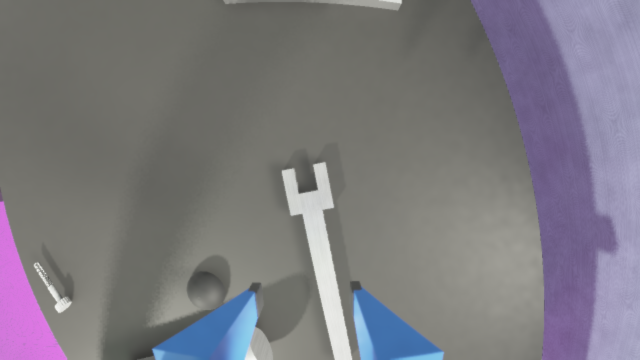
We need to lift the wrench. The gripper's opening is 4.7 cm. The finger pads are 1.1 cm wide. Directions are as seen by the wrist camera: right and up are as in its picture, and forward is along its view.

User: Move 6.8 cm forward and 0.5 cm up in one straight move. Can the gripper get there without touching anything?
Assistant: Yes

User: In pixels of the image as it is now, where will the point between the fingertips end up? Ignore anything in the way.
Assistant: [310, 254]

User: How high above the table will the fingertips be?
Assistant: 2.2 cm

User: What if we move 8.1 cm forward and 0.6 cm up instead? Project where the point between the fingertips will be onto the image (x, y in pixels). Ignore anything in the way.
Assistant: [310, 248]

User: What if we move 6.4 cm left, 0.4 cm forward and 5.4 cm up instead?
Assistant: [190, 193]
